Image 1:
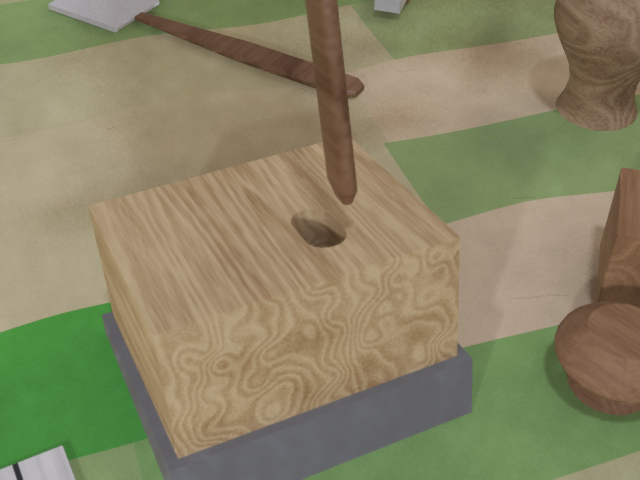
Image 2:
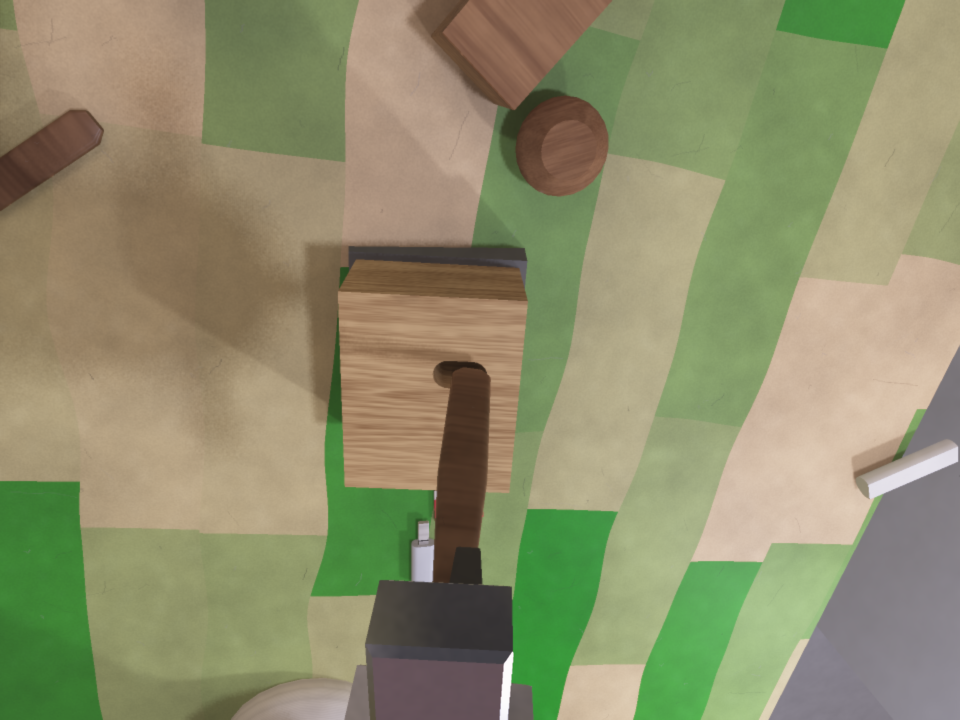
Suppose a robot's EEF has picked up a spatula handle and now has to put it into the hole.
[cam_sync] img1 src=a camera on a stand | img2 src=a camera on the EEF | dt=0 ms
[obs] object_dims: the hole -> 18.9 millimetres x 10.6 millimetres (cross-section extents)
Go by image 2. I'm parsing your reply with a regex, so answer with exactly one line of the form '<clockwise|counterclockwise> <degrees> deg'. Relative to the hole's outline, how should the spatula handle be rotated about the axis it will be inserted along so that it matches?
counterclockwise 5 deg
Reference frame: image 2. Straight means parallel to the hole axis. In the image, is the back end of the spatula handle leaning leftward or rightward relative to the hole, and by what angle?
Leftward, 3°
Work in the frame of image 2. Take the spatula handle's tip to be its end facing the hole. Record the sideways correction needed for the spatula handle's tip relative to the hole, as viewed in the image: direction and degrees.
Left, 3°
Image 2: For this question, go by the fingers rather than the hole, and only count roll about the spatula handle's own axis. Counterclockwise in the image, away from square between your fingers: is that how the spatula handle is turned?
No
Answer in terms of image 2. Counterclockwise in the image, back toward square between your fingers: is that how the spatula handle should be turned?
Yes
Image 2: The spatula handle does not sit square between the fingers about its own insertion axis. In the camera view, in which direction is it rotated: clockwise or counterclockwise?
Clockwise
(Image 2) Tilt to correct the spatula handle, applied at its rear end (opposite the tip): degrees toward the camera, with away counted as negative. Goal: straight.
2°
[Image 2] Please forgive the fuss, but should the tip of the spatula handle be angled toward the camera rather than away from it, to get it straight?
No
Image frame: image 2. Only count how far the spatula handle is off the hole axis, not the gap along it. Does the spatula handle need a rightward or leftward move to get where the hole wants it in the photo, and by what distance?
Leftward, 4.0 mm
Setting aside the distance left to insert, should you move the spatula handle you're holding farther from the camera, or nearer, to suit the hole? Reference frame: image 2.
Farther
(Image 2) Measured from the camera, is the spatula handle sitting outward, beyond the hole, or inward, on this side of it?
Inward
